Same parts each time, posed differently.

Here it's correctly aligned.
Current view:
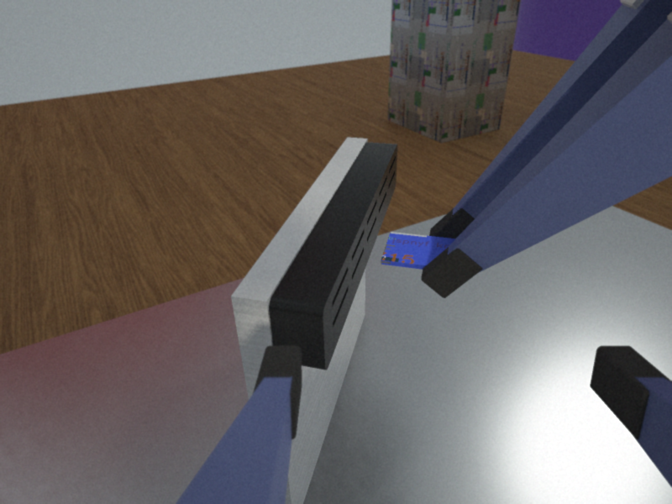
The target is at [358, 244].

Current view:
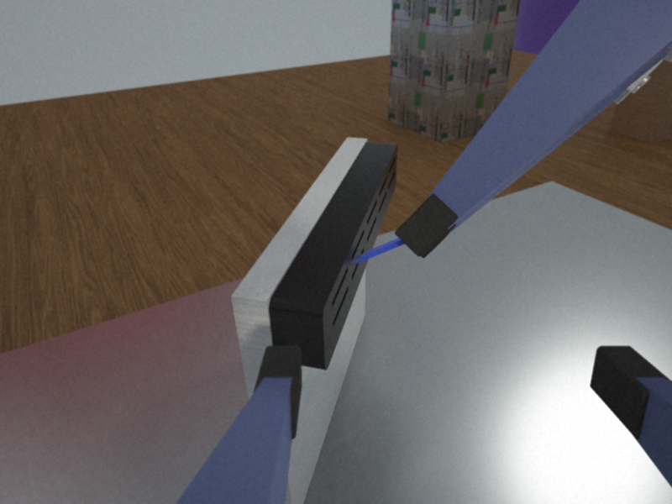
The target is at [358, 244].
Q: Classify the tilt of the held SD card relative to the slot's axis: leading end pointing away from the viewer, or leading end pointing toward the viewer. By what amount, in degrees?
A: Away, 17 deg
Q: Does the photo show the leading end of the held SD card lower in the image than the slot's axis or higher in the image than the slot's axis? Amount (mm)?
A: Lower, 5 mm

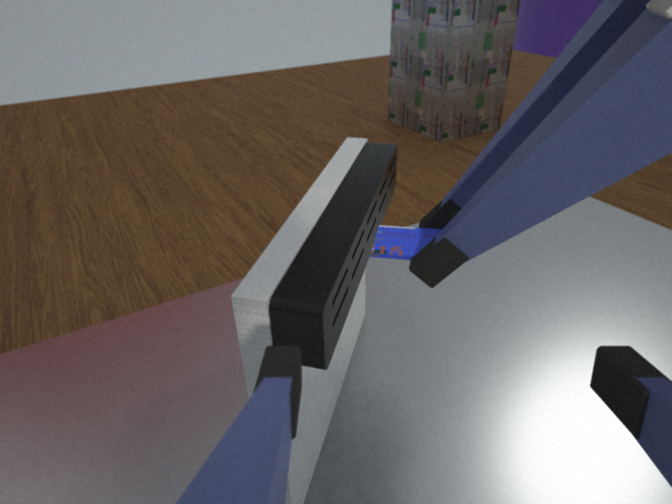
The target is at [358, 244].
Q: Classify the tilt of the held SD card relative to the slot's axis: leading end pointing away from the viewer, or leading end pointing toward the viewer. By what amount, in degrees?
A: 0 deg
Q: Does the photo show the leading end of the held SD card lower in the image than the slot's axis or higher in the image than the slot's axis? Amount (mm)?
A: Higher, 2 mm

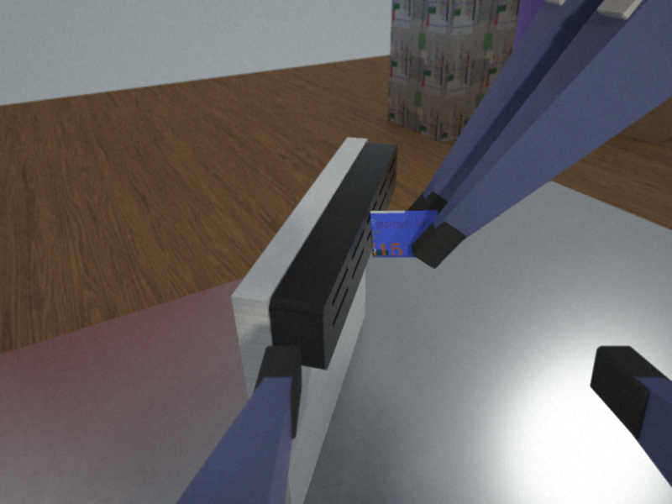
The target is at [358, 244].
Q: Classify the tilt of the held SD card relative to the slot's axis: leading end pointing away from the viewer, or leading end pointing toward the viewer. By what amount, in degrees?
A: Toward, 14 deg
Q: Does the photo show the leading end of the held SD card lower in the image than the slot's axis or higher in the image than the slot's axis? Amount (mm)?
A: Higher, 5 mm

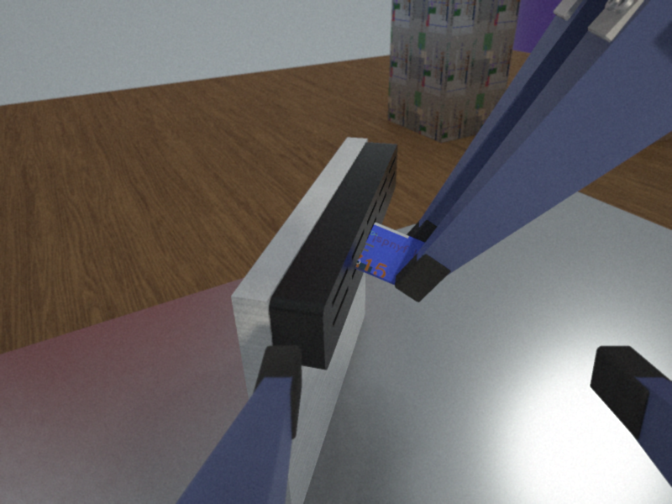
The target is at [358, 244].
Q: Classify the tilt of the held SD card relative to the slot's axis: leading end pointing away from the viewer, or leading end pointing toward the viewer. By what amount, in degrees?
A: Toward, 6 deg
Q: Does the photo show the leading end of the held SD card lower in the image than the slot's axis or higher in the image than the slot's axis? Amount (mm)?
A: 0 mm
